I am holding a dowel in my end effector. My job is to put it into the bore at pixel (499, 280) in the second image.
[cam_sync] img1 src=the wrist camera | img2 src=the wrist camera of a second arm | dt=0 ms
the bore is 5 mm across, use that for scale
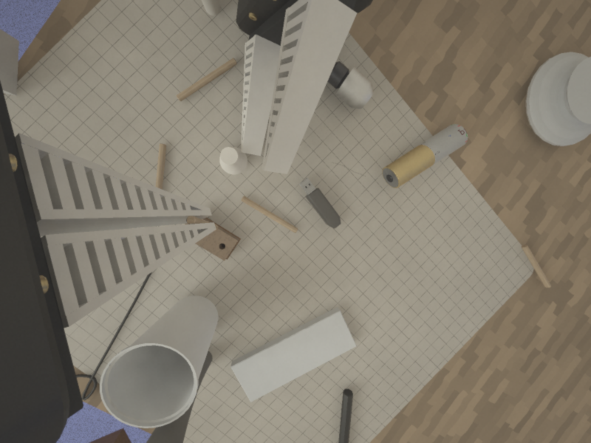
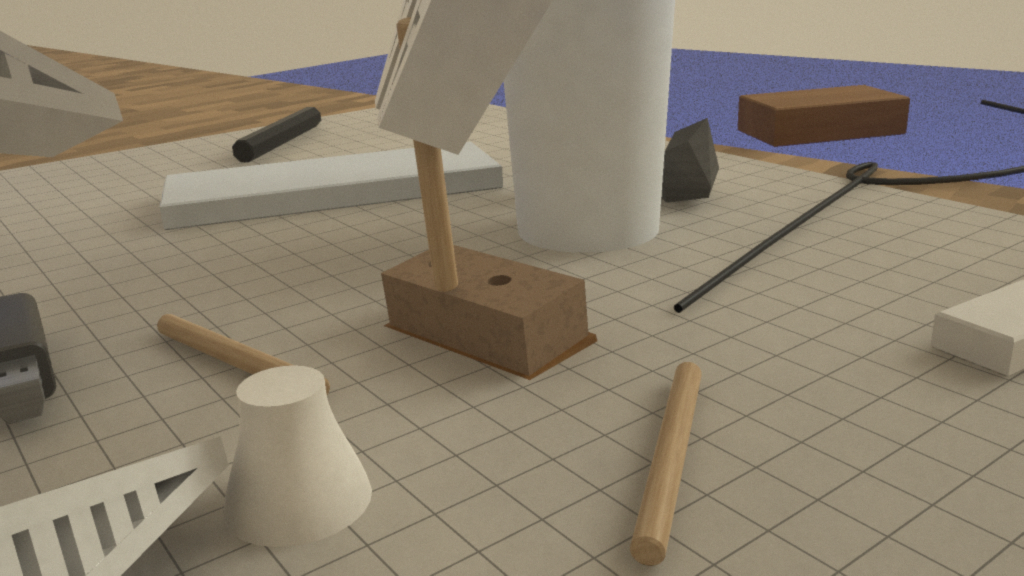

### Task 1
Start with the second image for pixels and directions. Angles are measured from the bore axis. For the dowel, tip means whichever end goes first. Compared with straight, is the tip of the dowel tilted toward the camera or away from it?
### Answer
The tip is tilted 7° away from the camera.

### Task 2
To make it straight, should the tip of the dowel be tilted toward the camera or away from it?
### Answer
The tip should be tilted 7° toward the camera.

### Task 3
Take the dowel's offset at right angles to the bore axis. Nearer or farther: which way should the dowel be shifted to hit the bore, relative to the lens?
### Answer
Farther

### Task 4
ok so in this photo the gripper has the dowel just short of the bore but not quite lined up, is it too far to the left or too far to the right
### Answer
too far to the left

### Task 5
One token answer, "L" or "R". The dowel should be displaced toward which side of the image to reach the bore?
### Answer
R
